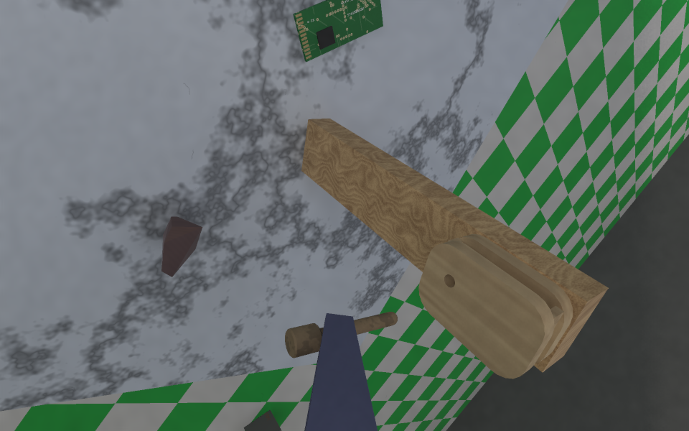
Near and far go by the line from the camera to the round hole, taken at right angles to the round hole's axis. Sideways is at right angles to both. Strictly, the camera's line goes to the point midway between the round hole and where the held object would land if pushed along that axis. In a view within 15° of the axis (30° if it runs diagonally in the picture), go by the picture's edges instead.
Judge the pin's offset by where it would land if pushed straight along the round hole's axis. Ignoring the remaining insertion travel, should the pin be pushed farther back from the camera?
No.

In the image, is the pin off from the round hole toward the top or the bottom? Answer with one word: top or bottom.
bottom

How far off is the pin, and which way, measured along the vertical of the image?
4.4 mm toward the bottom

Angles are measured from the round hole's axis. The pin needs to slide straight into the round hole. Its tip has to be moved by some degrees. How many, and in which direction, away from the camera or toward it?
1.8 degrees, away from the camera.

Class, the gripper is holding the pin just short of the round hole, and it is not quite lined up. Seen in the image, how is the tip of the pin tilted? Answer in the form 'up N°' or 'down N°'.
down 7.6°
